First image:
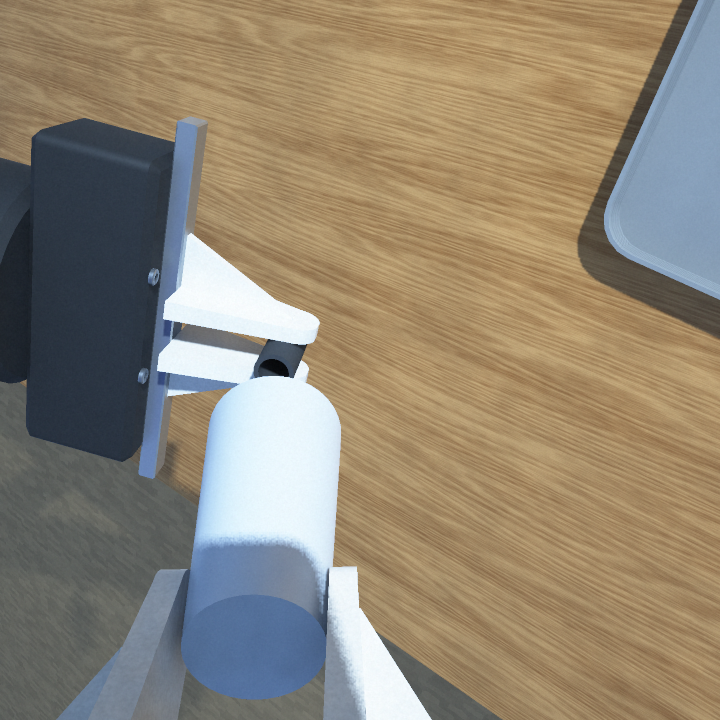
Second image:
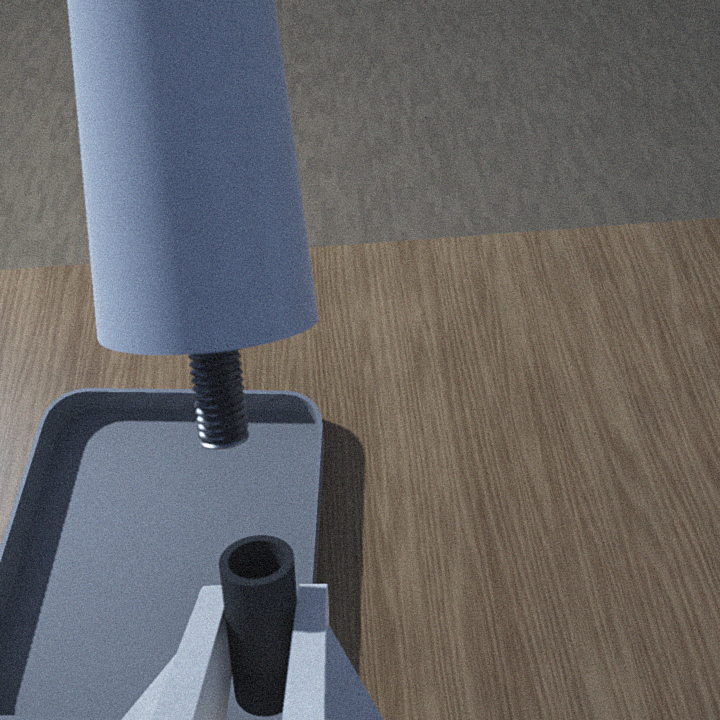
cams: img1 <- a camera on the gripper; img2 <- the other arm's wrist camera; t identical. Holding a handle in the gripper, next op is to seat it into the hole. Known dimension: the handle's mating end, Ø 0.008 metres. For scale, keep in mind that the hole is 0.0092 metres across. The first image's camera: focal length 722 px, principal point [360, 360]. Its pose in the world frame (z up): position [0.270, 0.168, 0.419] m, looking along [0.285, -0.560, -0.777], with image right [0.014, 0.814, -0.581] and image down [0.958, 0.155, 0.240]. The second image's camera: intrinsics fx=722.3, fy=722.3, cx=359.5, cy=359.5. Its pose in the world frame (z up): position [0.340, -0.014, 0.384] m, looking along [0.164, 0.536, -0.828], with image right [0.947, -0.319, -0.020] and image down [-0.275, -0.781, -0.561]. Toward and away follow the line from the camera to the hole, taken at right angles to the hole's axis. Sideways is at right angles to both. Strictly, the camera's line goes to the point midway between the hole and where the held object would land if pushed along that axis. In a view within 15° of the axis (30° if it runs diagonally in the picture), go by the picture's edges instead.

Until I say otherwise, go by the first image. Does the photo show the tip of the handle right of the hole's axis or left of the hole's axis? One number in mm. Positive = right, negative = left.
4.2
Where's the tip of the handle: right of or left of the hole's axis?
right
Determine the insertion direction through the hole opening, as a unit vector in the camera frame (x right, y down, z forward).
[0.11, -0.44, 0.89]
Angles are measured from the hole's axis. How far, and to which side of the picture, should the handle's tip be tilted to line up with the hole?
8° to the right
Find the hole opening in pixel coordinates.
[273, 372]
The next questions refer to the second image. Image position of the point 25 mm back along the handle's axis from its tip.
[206, 282]
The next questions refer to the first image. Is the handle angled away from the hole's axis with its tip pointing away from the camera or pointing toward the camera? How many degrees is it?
4° away
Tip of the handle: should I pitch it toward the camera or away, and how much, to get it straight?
Toward, 4°
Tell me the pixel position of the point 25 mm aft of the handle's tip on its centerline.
[273, 448]
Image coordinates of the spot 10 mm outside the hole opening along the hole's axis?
[265, 389]
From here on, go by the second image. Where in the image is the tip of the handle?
[224, 440]
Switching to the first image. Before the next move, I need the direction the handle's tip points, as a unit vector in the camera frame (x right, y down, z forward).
[-0.05, -0.44, 0.90]
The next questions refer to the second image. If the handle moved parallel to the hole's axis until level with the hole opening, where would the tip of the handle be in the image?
[235, 539]
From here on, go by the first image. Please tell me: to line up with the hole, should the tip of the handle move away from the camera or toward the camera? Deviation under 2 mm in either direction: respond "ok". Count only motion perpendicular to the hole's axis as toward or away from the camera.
away
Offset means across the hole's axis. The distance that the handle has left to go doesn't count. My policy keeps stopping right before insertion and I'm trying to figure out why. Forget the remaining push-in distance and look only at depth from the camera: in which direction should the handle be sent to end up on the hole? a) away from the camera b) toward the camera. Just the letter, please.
a
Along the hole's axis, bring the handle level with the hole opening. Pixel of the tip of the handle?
[292, 364]
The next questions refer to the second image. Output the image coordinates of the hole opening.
[256, 559]
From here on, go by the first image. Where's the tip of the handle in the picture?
[278, 397]
